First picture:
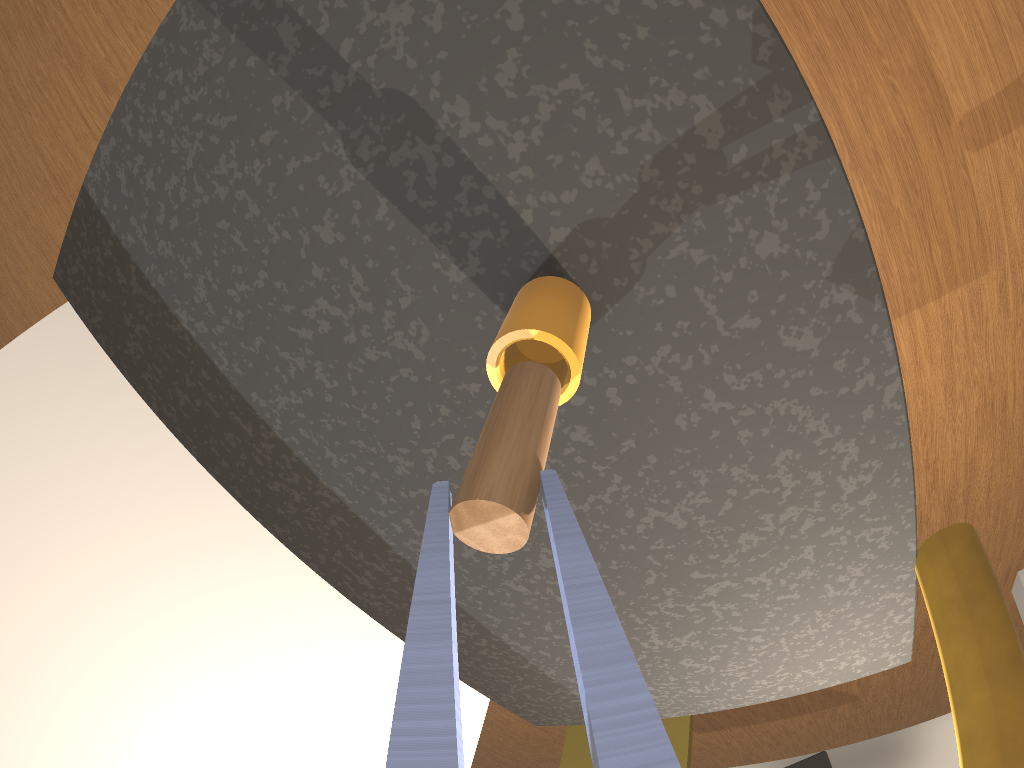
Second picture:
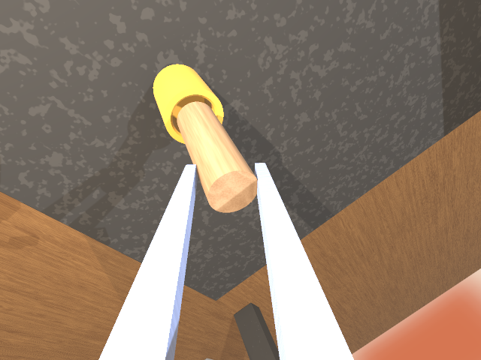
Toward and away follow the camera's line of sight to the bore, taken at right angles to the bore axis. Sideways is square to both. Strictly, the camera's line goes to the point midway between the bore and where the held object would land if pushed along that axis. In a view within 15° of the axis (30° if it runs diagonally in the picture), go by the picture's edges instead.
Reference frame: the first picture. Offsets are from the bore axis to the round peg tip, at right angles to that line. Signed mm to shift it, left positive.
2 mm

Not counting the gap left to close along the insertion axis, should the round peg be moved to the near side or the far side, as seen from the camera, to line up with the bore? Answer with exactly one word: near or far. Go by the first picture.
near

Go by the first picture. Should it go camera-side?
Yes.

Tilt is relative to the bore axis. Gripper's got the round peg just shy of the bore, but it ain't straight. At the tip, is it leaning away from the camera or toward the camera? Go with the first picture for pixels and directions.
Away

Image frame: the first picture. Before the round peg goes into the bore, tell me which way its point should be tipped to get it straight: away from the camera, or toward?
Toward
